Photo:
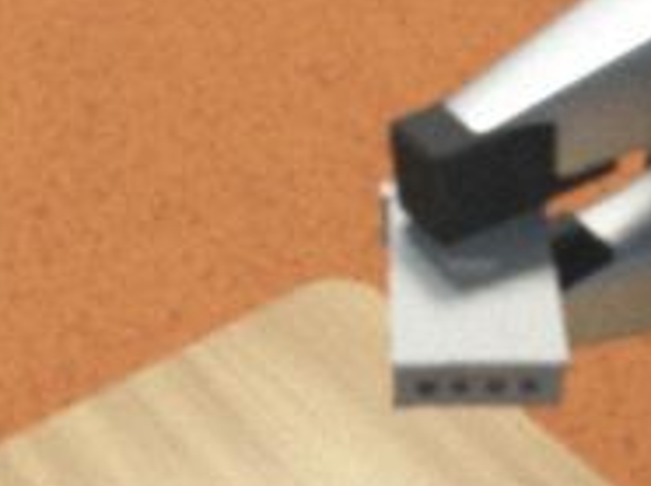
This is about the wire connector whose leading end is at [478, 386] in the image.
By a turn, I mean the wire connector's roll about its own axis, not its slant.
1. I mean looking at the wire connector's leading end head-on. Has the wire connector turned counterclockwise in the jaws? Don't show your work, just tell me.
no
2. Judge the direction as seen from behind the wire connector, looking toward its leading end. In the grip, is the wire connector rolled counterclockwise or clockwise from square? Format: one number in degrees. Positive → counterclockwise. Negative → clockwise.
6.1
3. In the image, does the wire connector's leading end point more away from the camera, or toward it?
toward
